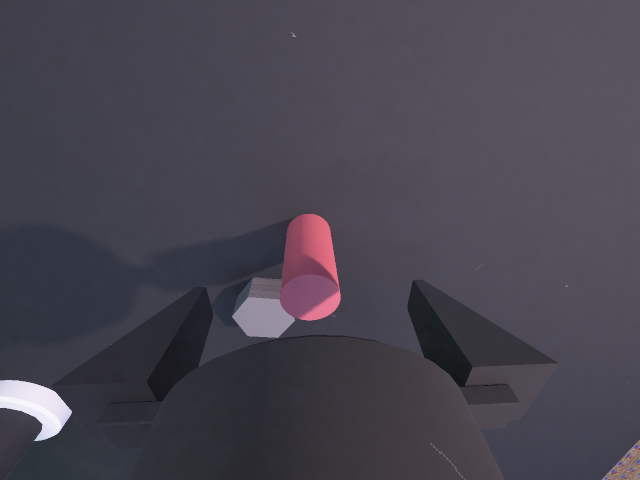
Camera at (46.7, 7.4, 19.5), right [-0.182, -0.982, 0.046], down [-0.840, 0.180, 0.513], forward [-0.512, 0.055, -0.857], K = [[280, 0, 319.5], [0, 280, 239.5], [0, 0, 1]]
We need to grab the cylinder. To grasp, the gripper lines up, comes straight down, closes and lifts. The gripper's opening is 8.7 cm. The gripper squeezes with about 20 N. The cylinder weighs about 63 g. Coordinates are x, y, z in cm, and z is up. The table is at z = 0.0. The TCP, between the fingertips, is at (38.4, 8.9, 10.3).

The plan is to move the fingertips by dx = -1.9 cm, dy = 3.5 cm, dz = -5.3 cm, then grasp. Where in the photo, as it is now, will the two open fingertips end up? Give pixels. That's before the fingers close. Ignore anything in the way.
(192, 274) and (329, 269)

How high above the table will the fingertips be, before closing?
5.0 cm

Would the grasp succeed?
No.
